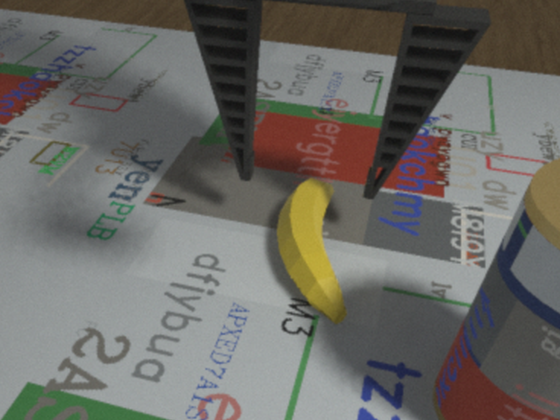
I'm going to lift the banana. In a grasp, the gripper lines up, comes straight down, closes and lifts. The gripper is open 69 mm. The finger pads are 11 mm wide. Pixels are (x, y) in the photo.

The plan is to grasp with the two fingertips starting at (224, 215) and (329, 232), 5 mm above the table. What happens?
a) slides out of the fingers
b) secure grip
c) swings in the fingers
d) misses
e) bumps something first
b
